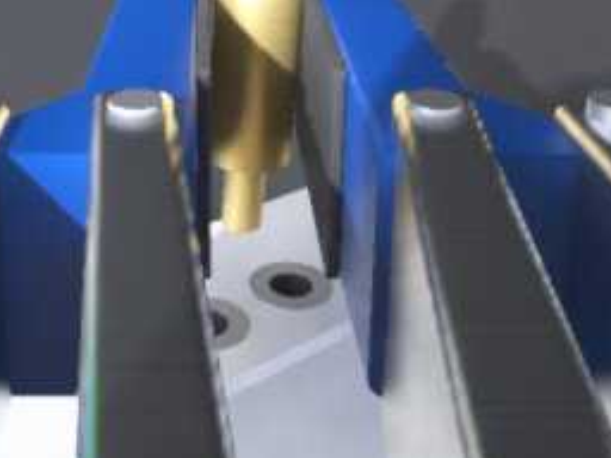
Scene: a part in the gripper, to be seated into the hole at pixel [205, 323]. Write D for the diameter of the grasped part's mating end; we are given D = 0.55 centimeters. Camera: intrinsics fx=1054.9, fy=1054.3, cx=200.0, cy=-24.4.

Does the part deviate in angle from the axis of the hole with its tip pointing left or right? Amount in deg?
2° left
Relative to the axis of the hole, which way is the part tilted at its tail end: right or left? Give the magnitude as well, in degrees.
2° right
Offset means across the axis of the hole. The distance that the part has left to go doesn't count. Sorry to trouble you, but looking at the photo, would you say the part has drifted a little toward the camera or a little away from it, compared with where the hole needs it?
away
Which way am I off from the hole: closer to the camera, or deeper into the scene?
Deeper into the scene.
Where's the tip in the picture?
[241, 226]
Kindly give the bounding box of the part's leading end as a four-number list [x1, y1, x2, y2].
[227, 219, 255, 234]
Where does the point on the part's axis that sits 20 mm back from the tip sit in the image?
[252, 91]
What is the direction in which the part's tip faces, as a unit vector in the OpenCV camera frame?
[-0.06, 0.95, 0.30]
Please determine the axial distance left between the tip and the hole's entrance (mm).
7.6
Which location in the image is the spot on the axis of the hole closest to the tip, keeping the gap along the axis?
[207, 271]
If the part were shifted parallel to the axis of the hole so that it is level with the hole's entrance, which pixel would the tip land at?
[239, 275]
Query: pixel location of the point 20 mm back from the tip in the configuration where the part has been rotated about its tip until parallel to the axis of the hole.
[246, 90]
